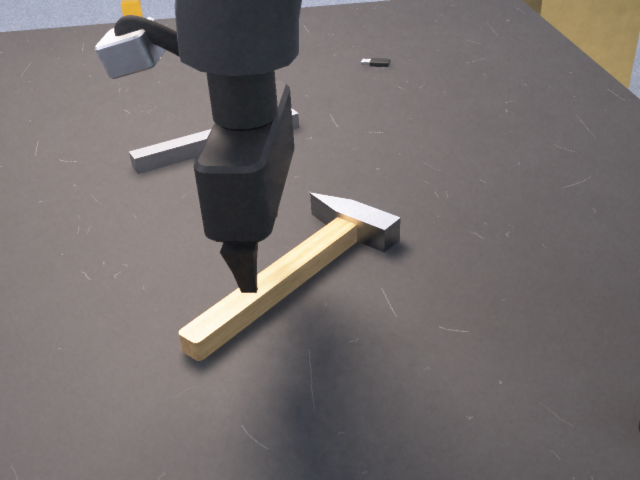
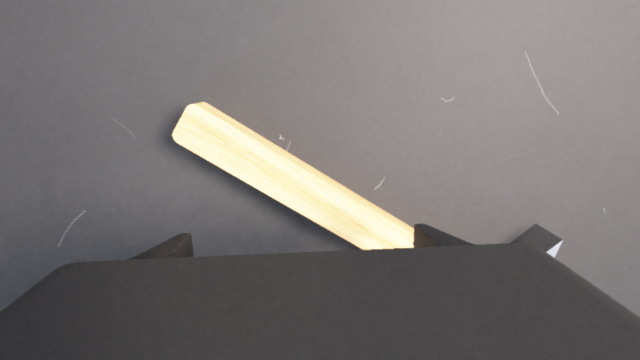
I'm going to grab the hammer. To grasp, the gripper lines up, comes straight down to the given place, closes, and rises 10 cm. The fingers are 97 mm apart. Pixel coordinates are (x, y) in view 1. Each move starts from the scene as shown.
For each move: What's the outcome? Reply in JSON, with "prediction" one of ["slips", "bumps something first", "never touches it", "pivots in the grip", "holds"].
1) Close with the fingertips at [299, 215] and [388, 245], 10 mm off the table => {"prediction": "holds"}
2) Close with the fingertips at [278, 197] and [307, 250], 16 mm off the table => {"prediction": "bumps something first"}
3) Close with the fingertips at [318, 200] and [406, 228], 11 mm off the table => {"prediction": "slips"}
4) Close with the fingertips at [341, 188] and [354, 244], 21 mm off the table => {"prediction": "holds"}
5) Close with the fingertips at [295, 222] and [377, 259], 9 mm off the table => {"prediction": "holds"}
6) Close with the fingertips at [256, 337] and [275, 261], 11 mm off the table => {"prediction": "pivots in the grip"}
